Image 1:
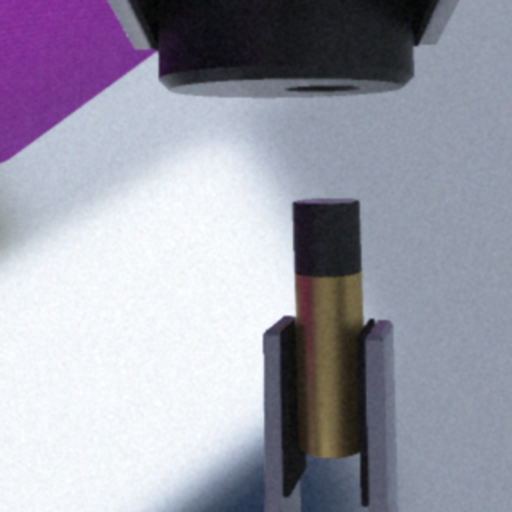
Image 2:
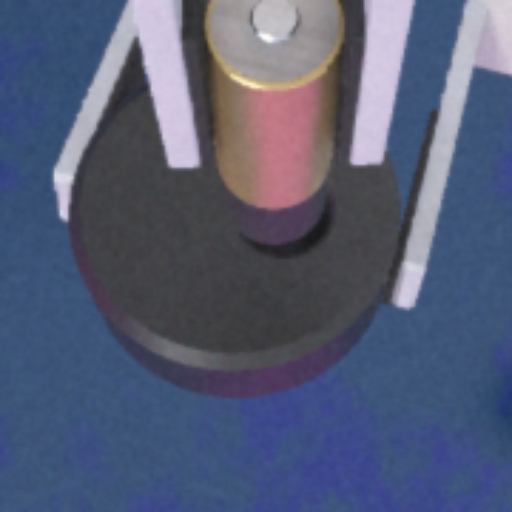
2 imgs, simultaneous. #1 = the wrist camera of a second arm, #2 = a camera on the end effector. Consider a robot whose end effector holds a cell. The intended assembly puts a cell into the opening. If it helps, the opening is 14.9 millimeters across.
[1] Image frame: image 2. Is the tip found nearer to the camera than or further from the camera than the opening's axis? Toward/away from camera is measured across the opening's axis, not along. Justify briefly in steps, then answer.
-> Image 2: tip at (273, 195), opening at (283, 208)
Image 1: tip at (325, 200), opening at (323, 88)
Let g be the gap along the axis, d the offset away from image 2's camera, and s the offset to the right in image 2
s ≈ -1.5 mm
In image 2 it looks 1.8 mm out along the axis: 0.34 g + 0.94 d + 0.01 s = 1.8
In image 1 it looks 23.5 mm out along the axis: 1.0 g - 0.08 d - 0.02 s = 23.5
Solving: g = 23.0 mm, d = -6.4 mm
Answer: nearer
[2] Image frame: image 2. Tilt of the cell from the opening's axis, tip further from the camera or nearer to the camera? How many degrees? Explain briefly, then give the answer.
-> Tip at (273, 195)
50 mm back along its center line: (274, 23)
If it were straight, that would be at (270, 20)
The difference has a component of 3.0 px nearer to the camera
At about 8.98 px/mm, that's 3.0 / 8.98 = 0.3 mm
Its rear end leans asin(0.3 / 50) = 0° that way
Answer: 0°
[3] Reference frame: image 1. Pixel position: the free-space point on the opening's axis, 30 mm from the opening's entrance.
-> (326, 237)
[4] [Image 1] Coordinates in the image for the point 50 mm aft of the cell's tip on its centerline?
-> (333, 445)
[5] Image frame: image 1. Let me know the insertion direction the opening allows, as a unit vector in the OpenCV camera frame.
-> [-0.02, -1.00, 0.08]
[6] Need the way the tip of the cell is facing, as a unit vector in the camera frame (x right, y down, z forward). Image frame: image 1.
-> [-0.03, -1.00, 0.07]
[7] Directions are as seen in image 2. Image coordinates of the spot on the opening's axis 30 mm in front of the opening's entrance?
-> (284, 131)
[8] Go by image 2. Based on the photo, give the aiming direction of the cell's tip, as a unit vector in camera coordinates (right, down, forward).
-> [-0.01, 0.30, 0.95]
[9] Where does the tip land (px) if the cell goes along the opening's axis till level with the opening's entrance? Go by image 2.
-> (274, 248)
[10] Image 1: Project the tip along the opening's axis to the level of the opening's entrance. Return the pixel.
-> (323, 91)
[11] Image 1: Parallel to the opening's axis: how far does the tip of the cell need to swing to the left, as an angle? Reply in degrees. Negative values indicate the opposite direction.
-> -1
